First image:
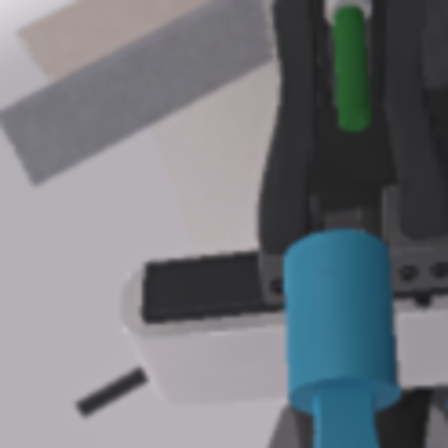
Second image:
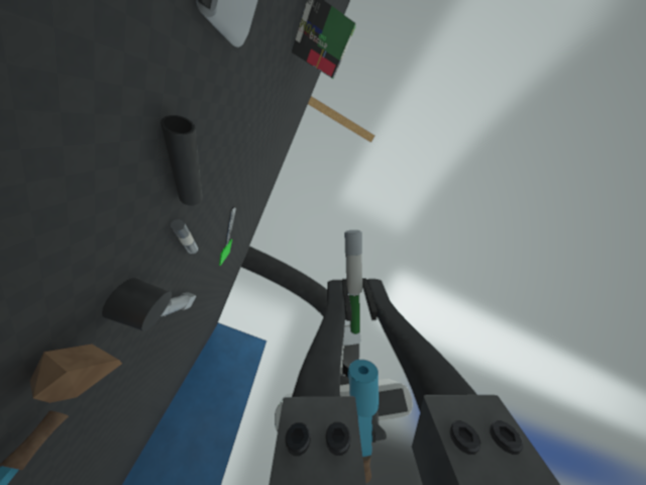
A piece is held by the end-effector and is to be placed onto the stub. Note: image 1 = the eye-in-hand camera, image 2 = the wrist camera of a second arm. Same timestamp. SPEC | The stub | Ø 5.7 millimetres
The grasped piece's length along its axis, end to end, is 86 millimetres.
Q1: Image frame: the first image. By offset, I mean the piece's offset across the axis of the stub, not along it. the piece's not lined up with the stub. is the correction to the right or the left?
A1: to the right
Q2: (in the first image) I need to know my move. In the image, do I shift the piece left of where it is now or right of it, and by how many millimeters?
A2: Right of it, 4.3 mm
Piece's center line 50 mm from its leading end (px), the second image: (364, 434)
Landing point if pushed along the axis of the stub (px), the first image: (330, 125)
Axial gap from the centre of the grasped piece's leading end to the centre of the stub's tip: 25.9 mm
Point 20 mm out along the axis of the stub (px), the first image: (361, 225)
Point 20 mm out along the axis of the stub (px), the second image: (355, 362)
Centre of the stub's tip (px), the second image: (355, 332)
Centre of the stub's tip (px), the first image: (355, 124)
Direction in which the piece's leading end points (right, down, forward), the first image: [0.00, -0.95, 0.31]
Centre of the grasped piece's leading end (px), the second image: (363, 370)
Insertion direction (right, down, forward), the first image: [0.00, -0.95, 0.31]
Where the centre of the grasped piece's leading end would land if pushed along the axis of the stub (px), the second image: (363, 331)
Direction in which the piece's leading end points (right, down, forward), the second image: [-0.06, -0.97, -0.25]
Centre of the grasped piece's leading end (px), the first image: (336, 257)
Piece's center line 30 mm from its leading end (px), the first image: (345, 433)
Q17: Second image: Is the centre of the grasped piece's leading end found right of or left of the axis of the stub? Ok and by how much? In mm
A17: Right, 4.2 mm
